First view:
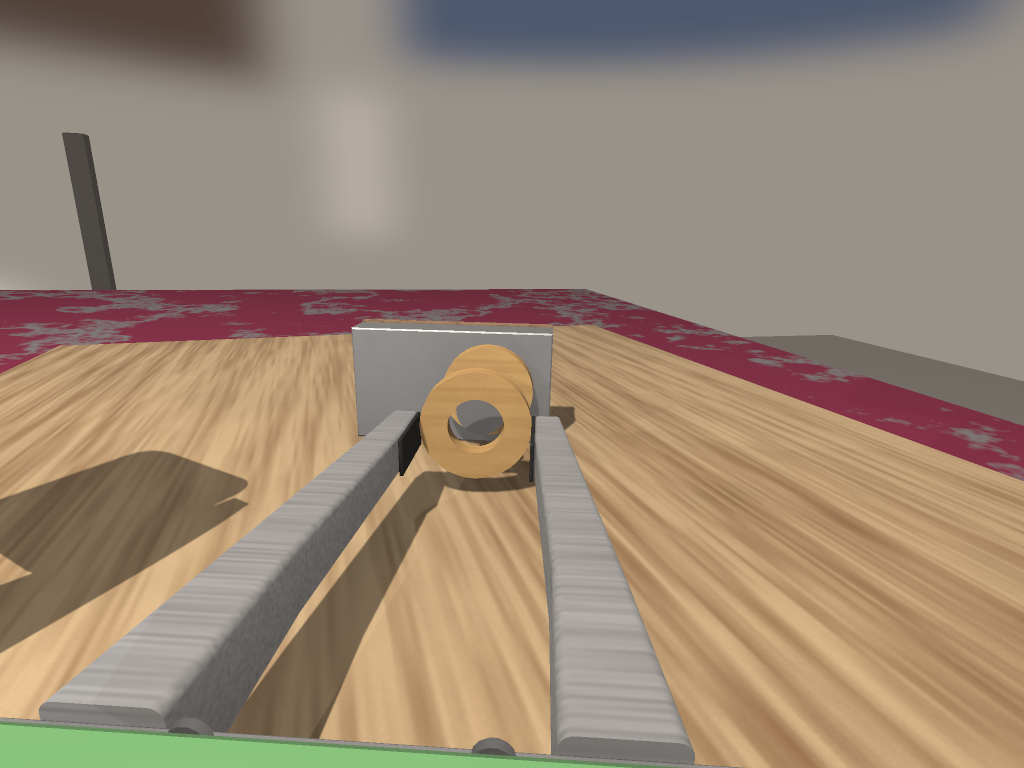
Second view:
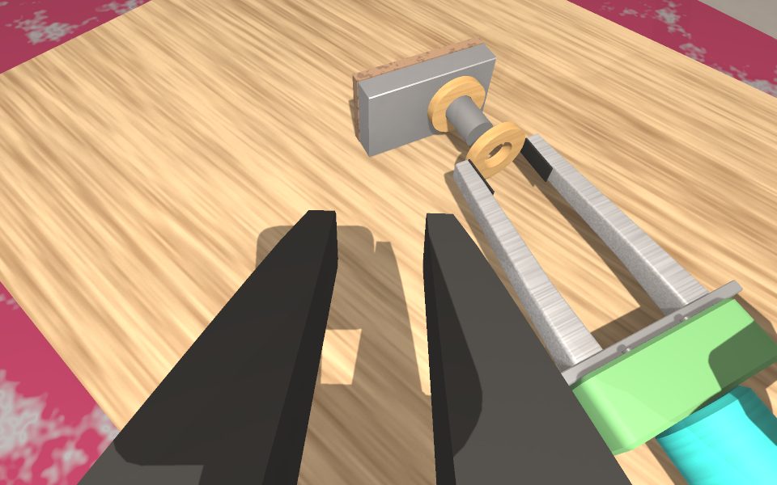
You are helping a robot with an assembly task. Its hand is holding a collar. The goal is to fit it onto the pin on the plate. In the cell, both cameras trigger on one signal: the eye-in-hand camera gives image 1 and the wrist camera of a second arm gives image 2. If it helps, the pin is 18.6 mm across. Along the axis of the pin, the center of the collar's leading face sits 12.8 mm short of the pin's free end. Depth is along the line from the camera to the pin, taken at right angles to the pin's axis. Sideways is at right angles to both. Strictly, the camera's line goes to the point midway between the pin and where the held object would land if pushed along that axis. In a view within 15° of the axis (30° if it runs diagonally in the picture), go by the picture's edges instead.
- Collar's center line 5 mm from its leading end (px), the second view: (496, 153)
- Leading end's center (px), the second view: (491, 147)
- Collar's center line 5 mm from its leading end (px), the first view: (476, 425)
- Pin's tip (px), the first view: (480, 411)
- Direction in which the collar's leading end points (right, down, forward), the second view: [-0.50, -0.74, 0.45]
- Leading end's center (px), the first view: (476, 420)
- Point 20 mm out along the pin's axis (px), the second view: (497, 157)
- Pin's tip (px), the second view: (479, 134)

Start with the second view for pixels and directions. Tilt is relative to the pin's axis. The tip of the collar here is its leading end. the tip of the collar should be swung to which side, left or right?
right

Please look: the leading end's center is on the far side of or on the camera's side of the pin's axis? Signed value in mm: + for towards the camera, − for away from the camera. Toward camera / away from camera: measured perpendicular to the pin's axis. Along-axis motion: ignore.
1
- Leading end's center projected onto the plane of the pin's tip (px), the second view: (480, 133)
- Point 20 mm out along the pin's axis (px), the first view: (474, 430)
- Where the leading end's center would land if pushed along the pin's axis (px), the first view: (480, 408)
